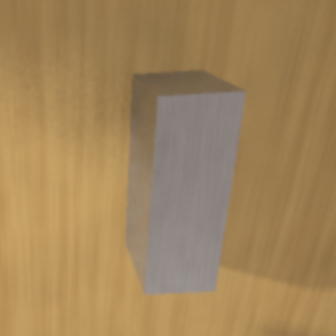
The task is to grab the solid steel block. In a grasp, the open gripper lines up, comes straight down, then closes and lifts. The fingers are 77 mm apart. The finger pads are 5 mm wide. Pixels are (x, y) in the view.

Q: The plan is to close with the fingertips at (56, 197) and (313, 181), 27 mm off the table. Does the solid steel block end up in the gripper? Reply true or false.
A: true
